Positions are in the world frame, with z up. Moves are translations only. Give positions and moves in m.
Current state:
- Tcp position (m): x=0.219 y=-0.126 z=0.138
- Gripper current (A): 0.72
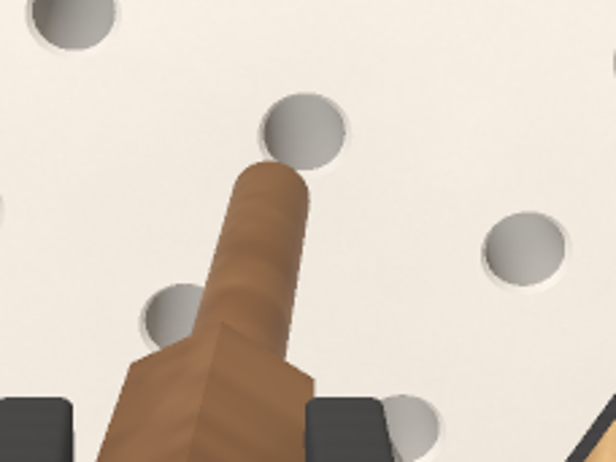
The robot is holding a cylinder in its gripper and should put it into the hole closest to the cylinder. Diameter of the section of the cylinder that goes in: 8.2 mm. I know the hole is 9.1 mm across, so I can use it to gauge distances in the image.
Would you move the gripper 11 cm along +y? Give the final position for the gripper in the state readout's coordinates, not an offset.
x=0.219 y=-0.016 z=0.138
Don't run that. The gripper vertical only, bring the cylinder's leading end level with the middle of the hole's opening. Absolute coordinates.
x=0.219 y=-0.126 z=0.129
